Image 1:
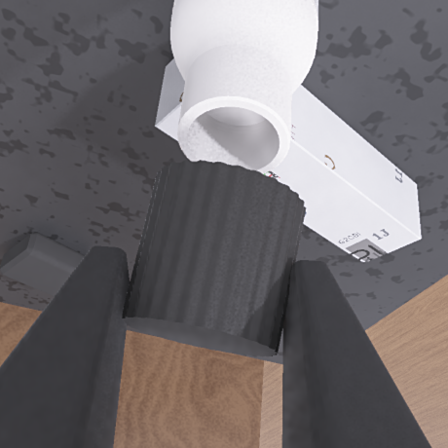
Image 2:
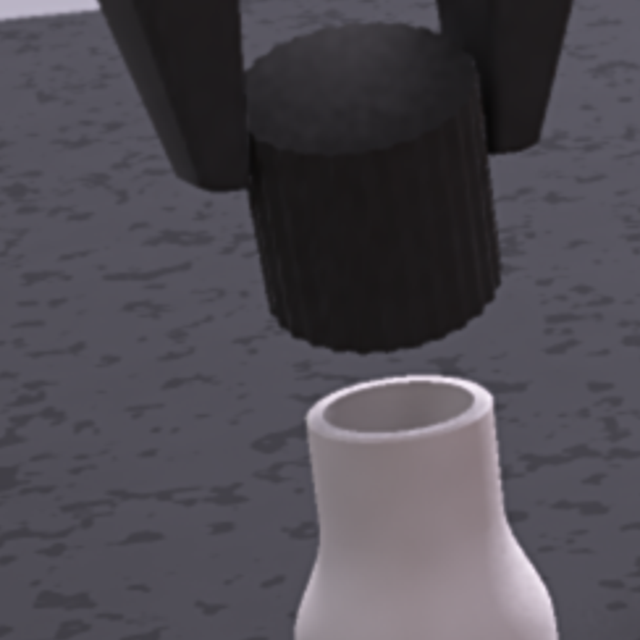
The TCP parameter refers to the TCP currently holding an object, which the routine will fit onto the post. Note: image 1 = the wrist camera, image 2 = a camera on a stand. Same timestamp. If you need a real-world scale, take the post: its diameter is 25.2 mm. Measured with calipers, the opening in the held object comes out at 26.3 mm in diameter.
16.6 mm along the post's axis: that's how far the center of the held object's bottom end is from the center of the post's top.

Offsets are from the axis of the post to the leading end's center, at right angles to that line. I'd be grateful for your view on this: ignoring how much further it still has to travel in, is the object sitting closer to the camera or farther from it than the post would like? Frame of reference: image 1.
closer
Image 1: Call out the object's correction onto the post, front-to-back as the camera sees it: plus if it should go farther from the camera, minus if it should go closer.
+2 mm
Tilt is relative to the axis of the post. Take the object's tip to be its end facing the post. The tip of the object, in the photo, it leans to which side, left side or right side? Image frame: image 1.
right
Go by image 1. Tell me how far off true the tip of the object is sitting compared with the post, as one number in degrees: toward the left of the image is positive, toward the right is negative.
-7°
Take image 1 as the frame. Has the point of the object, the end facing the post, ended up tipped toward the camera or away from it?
Toward the camera
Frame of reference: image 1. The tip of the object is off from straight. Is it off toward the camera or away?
toward
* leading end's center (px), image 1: (230, 196)
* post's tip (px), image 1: (233, 142)
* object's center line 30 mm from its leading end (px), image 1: (199, 337)
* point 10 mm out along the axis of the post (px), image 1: (230, 177)
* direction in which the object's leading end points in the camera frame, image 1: [0.20, -0.96, 0.18]
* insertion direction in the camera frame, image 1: [0.07, -0.89, 0.45]
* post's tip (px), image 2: (398, 406)
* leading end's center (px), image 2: (384, 283)
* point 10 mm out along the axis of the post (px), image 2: (390, 335)
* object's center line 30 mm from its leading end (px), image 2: (353, 88)
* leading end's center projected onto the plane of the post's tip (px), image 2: (398, 401)
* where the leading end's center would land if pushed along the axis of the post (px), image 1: (236, 136)
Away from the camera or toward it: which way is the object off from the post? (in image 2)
away
